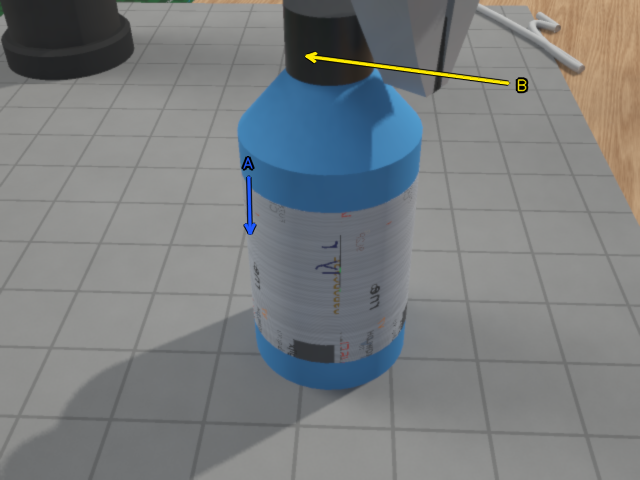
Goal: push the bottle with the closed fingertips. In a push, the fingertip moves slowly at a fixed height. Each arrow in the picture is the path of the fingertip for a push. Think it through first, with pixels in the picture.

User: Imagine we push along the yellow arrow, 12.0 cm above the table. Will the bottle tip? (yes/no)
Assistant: Center of mass: [329, 221]
Path: [507, 83] to [307, 56]
The push is 12.0 cm up, and the edge of the base is 3.1 cm past the center of mass.
Tipping takes table friction over about 0.3, and most tables have more.
Answer: yes
